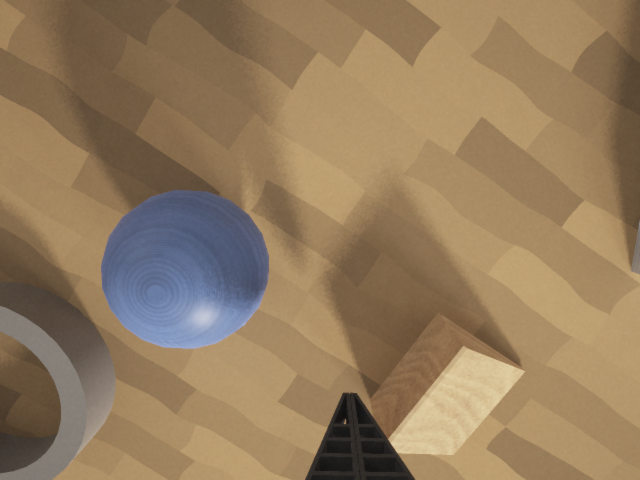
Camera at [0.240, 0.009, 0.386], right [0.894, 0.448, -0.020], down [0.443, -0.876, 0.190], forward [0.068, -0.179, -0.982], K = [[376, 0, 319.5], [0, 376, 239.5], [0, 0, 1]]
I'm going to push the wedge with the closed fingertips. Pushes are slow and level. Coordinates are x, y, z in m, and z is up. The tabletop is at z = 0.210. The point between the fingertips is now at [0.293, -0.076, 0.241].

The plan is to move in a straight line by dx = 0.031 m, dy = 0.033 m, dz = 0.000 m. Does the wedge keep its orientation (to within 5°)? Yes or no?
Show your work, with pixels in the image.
The push goes from [349, 404] to [450, 372].
In the image, it goes mostly right.
The center of mass is at [440, 390]. Projected to the push's height, it's at [453, 416].
The push's line passes above the center of mass.
Pushing right, above the center of mass, turns it clockwise.
Answer: No
